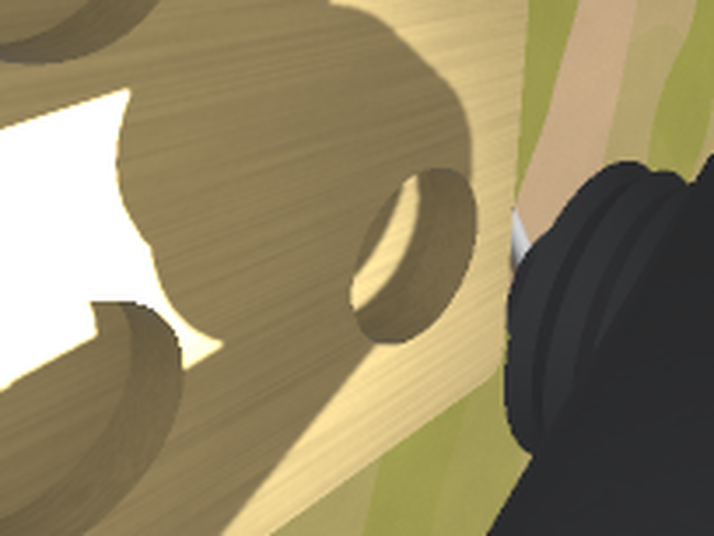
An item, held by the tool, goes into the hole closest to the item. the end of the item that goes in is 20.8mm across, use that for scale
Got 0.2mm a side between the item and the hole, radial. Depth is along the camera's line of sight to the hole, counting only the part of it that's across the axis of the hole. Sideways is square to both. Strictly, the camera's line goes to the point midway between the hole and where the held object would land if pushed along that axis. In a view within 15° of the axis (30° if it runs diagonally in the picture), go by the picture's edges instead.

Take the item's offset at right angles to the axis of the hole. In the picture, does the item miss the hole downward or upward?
It misses upward in the picture.
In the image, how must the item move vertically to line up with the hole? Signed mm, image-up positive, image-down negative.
-1.1 mm
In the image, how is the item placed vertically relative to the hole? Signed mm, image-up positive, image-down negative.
+1.1 mm
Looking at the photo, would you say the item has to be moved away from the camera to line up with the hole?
No
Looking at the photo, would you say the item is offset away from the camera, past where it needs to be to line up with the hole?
Yes
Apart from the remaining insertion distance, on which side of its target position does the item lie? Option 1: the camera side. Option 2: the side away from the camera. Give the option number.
2
